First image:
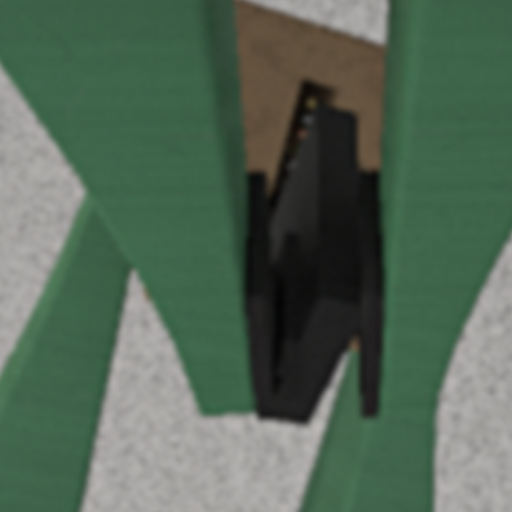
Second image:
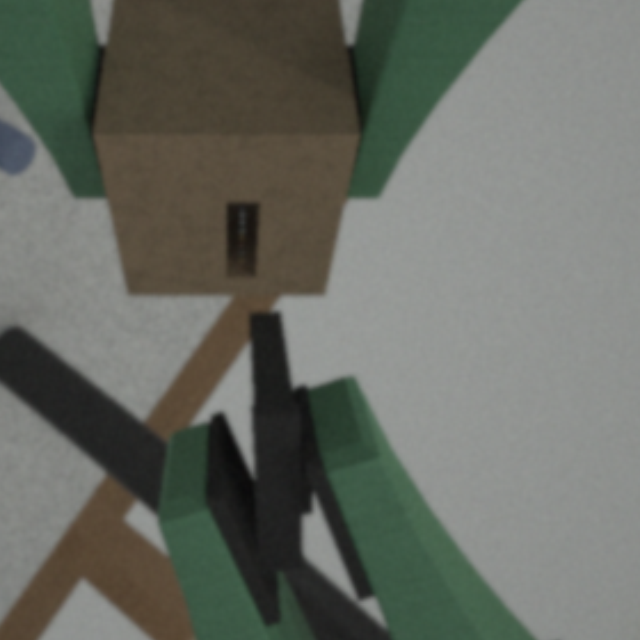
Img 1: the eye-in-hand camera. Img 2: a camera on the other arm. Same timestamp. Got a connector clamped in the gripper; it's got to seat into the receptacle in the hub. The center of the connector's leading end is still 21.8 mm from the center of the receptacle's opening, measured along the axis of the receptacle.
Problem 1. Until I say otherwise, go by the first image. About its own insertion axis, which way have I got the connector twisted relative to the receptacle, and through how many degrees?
Counterclockwise, through 4 degrees.

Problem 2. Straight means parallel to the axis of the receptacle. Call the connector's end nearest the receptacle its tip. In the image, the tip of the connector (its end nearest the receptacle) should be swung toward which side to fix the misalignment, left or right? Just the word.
left

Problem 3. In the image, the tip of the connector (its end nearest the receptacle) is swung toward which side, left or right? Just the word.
right

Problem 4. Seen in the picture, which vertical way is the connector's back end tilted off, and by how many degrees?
Down, 33°

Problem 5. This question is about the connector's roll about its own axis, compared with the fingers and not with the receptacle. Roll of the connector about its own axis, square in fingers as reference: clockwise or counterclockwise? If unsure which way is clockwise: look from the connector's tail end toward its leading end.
Clockwise

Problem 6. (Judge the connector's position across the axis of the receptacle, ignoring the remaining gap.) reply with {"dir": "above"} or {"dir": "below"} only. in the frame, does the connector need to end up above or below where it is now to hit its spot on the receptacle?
{"dir": "below"}

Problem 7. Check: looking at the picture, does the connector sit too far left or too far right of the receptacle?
Too far left
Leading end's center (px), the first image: x=311, y=170
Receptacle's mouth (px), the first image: x=298, y=160
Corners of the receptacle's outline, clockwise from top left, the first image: x=301, y=77, x=338, y=89, x=296, y=237, x=260, y=228
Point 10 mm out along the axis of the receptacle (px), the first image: x=314, y=174
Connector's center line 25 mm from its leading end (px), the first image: x=313, y=347
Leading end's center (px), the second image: x=267, y=371
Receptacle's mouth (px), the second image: x=241, y=242
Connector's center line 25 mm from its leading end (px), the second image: x=277, y=482
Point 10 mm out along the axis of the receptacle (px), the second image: x=242, y=295
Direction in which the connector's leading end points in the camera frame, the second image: [0.01, -0.38, 0.93]
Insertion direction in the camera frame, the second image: [0.00, -0.83, 0.55]
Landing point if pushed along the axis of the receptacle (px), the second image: x=263, y=249
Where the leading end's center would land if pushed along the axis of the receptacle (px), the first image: x=278, y=138
